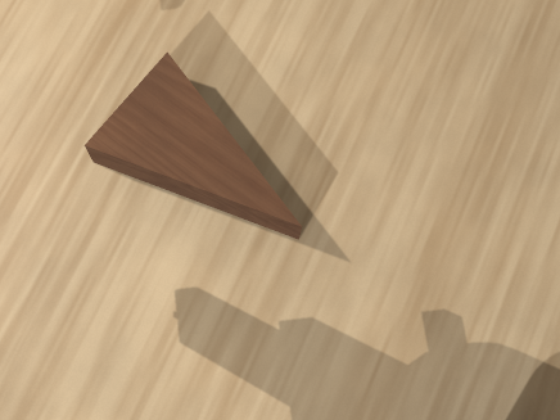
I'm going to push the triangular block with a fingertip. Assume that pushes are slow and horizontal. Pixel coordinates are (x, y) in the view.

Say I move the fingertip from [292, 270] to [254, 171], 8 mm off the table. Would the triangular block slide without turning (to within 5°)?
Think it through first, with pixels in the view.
In the view, it goes mostly up.
The center of mass is at [185, 148].
The push's line passes right of the center of mass.
Pushing up, right of the center of mass, turns it counterclockwise.
Answer: No.
